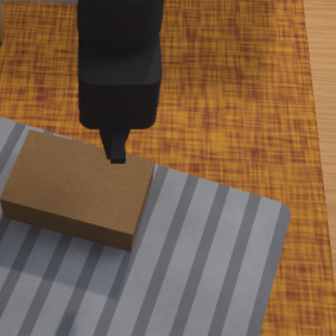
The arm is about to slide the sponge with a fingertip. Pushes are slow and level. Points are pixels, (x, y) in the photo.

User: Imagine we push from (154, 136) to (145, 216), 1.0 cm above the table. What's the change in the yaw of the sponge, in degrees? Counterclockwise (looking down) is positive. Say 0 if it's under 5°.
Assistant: -34

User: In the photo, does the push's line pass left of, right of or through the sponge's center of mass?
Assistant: Right of it

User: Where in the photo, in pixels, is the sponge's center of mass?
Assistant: (78, 189)

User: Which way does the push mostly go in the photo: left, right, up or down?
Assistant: down
